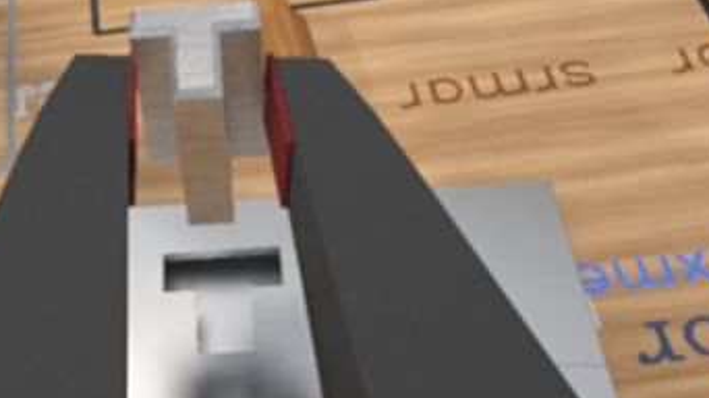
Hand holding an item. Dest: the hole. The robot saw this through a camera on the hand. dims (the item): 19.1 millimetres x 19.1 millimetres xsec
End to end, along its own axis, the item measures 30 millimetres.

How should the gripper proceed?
It's lined up and straight, so slide it straight in.
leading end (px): [210, 181]
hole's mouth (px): [223, 299]
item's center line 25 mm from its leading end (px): [197, 69]
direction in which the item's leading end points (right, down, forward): [0.12, 0.70, 0.70]
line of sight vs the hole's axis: 35 deg
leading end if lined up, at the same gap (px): [209, 178]
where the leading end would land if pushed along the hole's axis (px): [223, 301]
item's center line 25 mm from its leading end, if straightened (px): [197, 69]
